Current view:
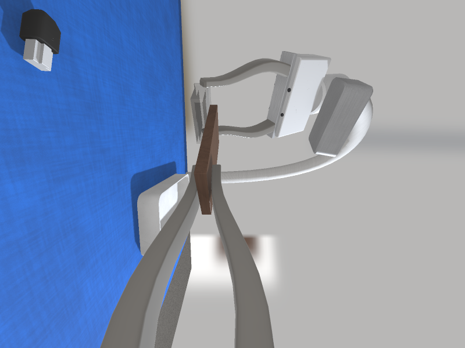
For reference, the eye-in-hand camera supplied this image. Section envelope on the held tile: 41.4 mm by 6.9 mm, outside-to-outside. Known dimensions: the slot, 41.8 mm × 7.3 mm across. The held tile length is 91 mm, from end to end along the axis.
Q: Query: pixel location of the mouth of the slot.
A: [200, 123]
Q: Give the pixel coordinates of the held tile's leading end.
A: [214, 125]
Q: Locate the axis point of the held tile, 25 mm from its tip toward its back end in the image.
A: [212, 138]
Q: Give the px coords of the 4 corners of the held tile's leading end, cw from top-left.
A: [210, 104], [217, 104], [219, 142], [212, 142]
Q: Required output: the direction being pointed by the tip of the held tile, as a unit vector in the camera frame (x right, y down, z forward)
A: [0.00, -0.70, 0.71]
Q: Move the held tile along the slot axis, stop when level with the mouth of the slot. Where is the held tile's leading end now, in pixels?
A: [215, 123]
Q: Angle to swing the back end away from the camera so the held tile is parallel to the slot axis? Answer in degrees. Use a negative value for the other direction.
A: -2
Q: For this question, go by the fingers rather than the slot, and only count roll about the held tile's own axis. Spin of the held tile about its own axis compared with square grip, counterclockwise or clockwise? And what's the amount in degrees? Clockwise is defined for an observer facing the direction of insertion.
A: 0°
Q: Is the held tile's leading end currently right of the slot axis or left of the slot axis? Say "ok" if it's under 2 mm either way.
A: Right
